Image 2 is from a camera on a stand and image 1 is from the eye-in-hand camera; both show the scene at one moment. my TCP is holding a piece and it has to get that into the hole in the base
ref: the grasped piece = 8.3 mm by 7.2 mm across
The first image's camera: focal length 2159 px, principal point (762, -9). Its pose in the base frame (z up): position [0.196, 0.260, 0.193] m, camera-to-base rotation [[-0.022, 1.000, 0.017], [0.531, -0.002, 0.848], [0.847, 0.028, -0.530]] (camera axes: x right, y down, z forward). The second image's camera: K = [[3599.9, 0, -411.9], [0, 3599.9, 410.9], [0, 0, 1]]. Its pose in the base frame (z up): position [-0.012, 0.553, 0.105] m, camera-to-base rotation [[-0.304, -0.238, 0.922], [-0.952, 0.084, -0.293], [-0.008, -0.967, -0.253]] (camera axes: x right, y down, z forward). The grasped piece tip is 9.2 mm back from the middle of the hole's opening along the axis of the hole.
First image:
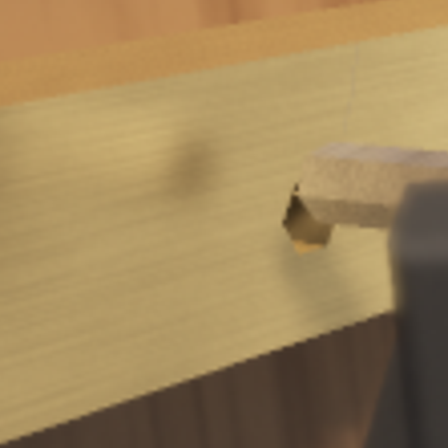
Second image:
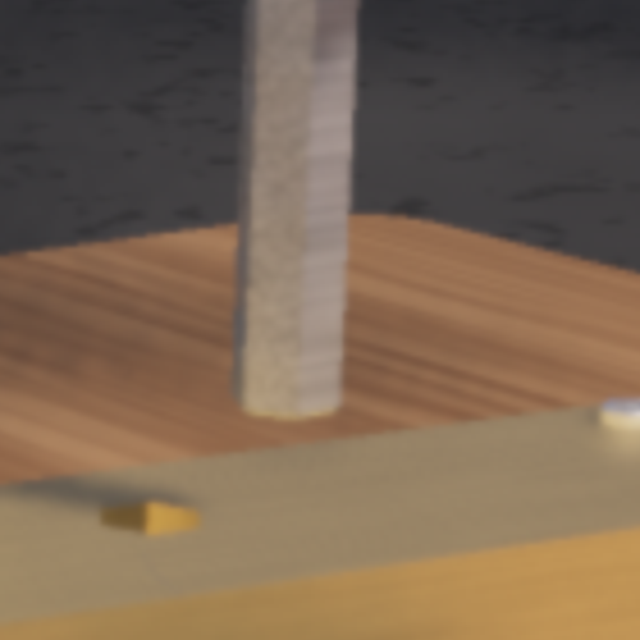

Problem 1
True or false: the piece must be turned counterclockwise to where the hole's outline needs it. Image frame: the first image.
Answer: False
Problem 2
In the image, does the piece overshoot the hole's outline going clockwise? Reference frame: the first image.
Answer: No.
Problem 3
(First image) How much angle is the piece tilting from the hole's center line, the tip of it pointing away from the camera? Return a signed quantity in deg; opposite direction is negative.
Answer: 0
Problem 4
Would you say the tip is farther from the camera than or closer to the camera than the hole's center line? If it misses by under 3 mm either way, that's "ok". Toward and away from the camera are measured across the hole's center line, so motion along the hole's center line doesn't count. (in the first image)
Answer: Closer
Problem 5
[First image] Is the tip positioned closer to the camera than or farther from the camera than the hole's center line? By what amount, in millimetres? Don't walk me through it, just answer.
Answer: Closer, 9.0 mm
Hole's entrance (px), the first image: (311, 215)
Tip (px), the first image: (321, 181)
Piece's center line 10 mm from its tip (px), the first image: (395, 188)
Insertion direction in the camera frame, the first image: [-0.85, -0.03, 0.53]
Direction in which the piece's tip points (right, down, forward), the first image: [-0.85, -0.03, 0.53]
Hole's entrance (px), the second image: (150, 518)
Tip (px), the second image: (284, 407)
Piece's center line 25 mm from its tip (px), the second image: (298, 75)
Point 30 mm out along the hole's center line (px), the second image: (163, 128)
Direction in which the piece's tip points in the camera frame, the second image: [0.01, 0.97, 0.25]
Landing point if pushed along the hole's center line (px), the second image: (279, 525)
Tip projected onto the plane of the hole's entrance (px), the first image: (256, 174)
